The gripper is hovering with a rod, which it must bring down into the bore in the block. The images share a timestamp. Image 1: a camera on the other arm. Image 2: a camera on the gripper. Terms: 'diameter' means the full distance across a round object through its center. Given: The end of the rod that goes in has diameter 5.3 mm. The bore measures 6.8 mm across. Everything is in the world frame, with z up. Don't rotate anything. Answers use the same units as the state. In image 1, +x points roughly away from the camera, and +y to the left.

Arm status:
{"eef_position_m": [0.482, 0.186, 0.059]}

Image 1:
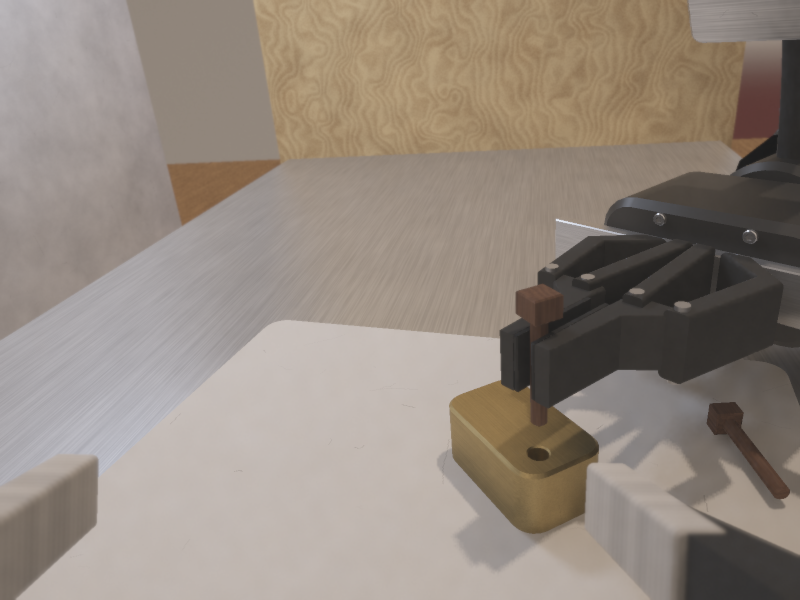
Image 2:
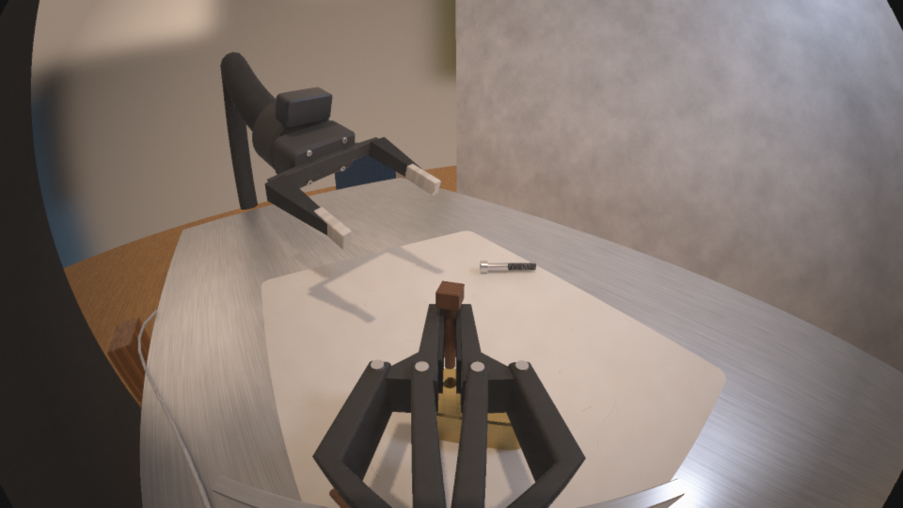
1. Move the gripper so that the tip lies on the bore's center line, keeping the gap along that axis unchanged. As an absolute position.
[0.482, 0.186, 0.059]

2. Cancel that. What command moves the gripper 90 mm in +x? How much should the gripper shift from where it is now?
[0.090, 0.000, 0.000]
